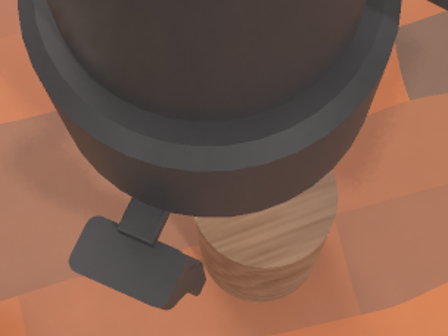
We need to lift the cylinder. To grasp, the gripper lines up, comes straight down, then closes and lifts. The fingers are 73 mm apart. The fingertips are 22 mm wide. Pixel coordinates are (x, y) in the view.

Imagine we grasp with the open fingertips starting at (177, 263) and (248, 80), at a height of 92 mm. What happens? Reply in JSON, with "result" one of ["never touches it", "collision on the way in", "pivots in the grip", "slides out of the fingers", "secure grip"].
{"result": "never touches it"}
